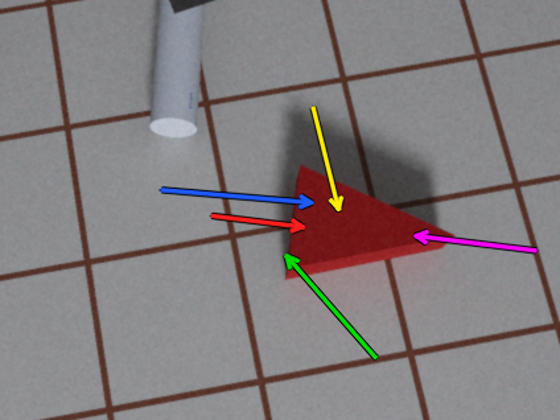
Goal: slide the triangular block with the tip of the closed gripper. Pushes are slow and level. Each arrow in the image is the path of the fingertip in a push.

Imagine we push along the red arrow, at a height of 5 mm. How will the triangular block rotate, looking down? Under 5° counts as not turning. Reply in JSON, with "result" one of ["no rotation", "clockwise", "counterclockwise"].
{"result": "no rotation"}
